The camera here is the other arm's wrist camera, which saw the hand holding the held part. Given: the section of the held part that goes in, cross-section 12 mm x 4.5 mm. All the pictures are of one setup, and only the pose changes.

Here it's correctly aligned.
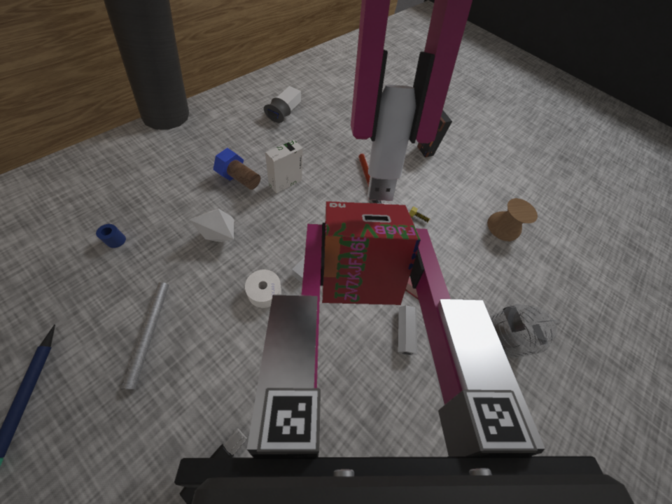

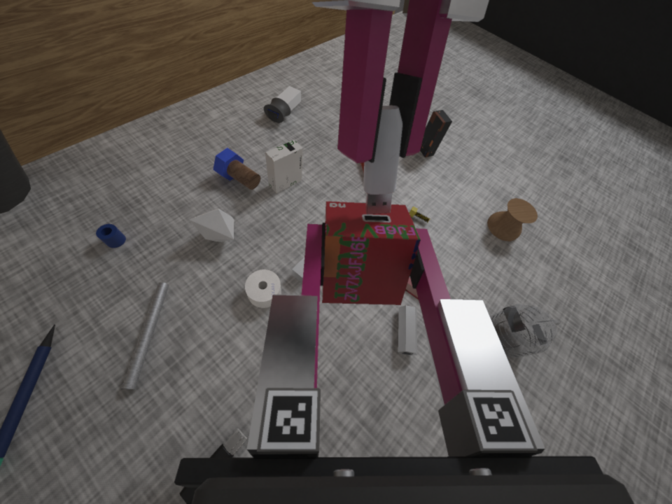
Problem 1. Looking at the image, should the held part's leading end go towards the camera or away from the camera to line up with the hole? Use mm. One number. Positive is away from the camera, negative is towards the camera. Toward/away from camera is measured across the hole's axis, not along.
0.0
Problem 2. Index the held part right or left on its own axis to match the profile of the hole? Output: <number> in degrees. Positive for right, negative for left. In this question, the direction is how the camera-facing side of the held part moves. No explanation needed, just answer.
-2
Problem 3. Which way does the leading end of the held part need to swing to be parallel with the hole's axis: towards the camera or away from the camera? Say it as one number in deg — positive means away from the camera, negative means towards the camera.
-1
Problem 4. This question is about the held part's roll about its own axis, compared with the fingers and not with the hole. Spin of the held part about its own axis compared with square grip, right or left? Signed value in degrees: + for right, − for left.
-25
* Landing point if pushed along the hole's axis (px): [376, 218]

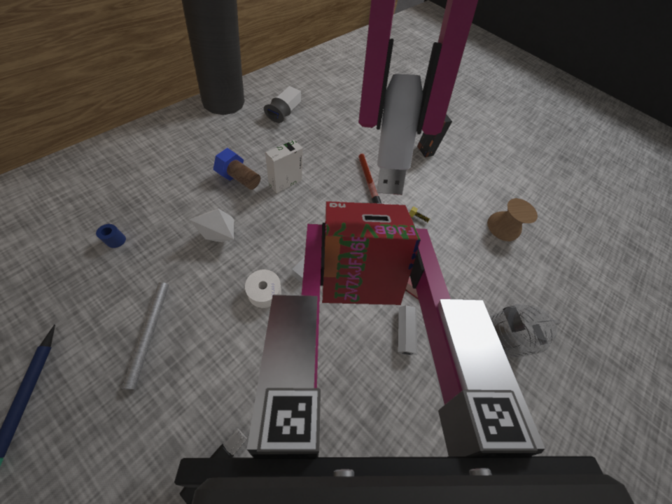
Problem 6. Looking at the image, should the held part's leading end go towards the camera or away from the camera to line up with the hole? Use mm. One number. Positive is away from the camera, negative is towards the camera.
0.6
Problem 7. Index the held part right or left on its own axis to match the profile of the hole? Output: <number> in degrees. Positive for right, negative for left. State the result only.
11
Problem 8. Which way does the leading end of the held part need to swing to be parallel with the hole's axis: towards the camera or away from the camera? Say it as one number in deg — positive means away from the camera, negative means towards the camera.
10
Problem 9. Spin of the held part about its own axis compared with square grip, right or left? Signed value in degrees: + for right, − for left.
0
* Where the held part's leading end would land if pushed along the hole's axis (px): [384, 220]

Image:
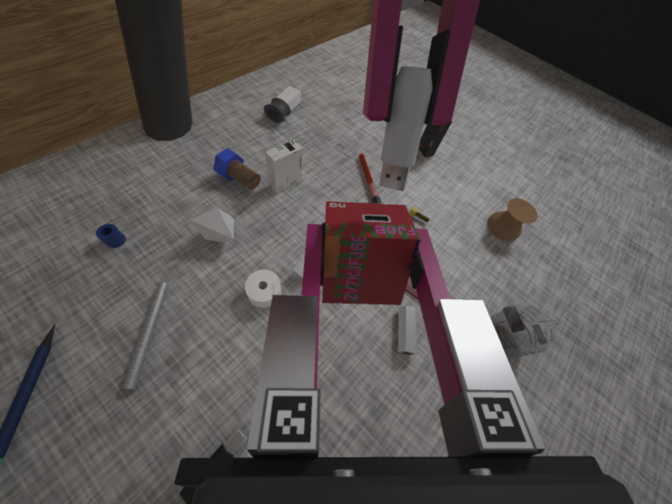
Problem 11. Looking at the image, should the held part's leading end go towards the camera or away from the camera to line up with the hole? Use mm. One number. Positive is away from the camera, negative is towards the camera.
-1.2
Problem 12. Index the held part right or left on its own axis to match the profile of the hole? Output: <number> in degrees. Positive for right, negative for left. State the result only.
26
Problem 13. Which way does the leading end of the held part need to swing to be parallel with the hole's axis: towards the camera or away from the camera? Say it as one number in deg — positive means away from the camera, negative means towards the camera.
0
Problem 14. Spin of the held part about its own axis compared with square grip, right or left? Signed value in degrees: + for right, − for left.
-26
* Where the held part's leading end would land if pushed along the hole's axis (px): [385, 218]
